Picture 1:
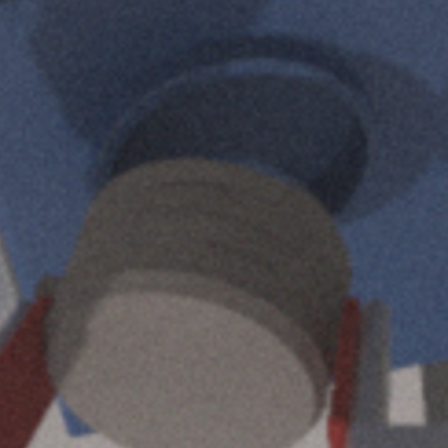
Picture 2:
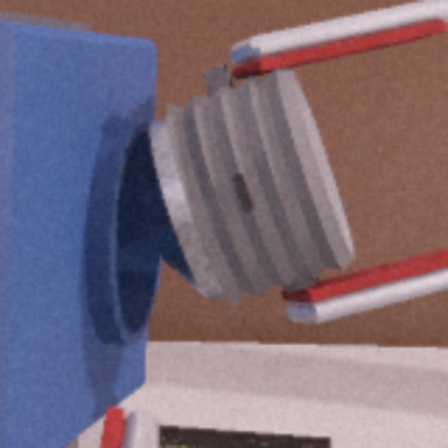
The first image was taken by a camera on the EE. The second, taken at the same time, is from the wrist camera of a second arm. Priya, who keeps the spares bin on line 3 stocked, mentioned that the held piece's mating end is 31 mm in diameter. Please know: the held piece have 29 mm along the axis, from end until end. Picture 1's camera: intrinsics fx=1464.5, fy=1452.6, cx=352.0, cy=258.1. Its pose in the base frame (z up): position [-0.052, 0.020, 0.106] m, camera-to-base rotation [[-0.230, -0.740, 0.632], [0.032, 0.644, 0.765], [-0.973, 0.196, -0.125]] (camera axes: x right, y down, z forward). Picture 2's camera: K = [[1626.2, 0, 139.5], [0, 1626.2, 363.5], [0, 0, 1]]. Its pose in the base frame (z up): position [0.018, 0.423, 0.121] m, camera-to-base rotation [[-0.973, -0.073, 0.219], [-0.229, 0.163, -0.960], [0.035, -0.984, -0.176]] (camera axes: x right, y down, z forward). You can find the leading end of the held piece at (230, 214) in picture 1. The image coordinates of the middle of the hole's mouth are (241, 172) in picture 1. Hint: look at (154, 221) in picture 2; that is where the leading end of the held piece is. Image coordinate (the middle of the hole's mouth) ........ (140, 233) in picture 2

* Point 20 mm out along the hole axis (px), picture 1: (271, 287)
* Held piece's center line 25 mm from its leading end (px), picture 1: (188, 358)
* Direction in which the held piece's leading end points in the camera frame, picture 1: [0.14, -0.71, 0.69]
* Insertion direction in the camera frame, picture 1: [-0.23, -0.74, 0.63]
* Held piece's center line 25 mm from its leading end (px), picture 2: (299, 172)
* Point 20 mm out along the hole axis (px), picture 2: (258, 239)
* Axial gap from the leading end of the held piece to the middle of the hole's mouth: 3 mm
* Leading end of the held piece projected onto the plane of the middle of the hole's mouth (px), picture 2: (135, 220)
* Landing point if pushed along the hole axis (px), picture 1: (226, 197)

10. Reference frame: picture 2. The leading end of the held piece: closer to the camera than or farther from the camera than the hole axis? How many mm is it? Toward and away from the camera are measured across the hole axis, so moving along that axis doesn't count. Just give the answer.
Closer, 4 mm

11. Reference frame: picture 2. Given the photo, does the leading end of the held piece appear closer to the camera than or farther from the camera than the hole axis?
Closer

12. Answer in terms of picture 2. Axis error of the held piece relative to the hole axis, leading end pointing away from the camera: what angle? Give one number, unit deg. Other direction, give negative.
-2

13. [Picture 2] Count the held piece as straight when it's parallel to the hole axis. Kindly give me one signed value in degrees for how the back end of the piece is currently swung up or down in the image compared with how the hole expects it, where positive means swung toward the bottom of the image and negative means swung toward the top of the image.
-22°

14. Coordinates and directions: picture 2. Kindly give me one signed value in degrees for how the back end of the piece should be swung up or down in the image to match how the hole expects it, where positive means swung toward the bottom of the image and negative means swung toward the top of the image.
+22°
